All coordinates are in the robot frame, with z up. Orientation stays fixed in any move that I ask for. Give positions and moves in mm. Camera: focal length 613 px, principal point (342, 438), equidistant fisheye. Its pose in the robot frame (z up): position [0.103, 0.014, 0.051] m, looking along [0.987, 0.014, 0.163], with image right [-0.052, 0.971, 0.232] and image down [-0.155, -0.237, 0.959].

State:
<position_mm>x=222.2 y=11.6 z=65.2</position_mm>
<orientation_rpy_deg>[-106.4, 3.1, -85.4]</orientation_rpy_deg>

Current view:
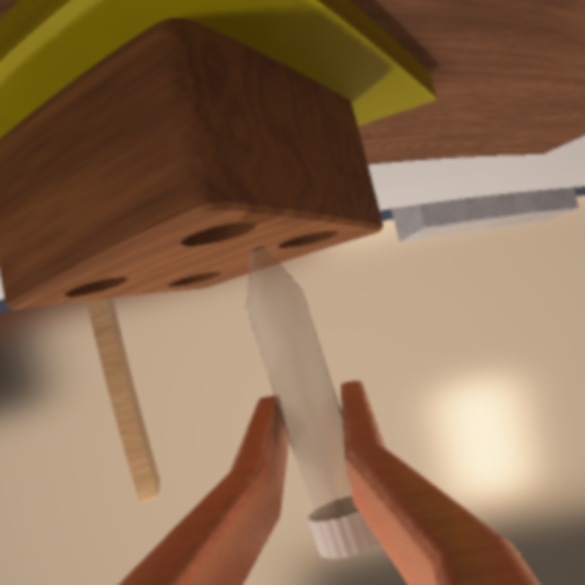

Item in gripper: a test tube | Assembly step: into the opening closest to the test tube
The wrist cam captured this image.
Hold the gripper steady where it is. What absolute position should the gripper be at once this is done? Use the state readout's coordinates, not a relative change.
x=222.2 y=11.6 z=65.2
